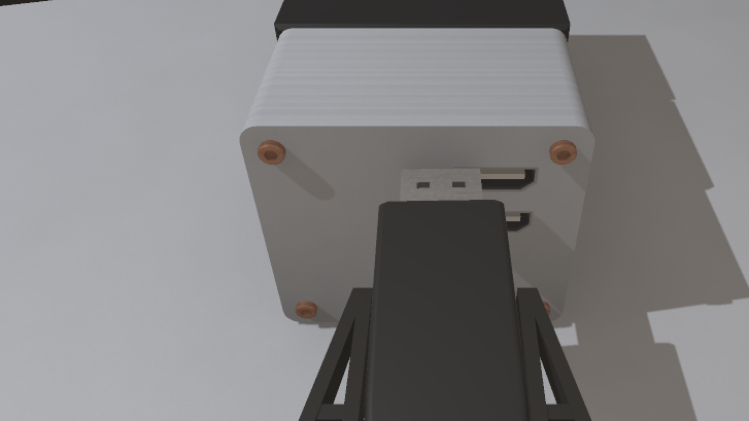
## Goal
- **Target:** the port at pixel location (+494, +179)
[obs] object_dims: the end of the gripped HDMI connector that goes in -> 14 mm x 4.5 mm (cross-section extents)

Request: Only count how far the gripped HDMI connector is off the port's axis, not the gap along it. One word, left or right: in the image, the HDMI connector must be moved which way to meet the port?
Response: right
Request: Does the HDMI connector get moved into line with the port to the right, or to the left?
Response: right
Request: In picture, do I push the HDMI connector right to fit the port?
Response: Yes
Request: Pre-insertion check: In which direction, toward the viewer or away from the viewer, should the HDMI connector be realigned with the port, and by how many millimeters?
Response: Away from the viewer, 3.0 mm
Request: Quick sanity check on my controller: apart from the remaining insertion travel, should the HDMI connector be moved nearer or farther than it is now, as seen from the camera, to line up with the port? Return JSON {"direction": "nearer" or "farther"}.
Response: {"direction": "farther"}
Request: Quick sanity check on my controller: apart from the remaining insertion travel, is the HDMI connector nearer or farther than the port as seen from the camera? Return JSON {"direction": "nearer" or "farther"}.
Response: {"direction": "nearer"}
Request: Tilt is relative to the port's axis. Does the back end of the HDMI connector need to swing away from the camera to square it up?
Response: No
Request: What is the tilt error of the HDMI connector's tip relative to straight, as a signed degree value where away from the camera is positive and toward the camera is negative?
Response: -3°
